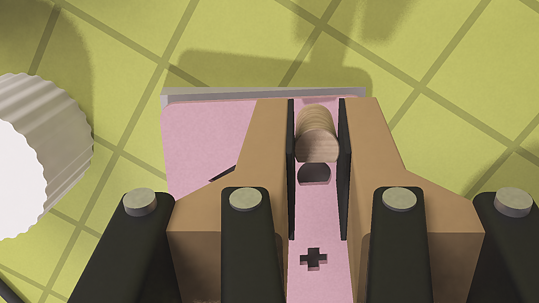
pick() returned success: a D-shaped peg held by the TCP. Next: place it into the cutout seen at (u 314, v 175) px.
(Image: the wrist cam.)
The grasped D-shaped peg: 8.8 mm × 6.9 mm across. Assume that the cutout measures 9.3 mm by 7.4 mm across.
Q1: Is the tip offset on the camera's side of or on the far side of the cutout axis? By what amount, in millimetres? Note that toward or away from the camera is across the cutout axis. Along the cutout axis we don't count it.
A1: 17 mm to the camera's side
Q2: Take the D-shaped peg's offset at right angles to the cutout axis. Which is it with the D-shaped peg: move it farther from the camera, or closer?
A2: Move it farther from the camera, 17 mm.
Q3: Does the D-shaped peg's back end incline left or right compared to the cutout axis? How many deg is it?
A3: 4° left
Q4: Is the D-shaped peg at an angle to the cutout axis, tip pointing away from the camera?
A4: yes
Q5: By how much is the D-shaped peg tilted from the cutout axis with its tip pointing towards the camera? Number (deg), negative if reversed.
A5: -8
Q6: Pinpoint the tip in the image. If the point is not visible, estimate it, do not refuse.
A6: [314, 121]
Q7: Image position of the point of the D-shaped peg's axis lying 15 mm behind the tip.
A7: [315, 137]
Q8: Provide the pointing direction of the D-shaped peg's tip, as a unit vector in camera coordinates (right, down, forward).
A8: [0.07, -0.28, 0.96]
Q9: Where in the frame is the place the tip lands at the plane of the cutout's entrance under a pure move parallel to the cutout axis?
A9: [311, 113]
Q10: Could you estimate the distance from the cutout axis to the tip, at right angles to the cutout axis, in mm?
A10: 17
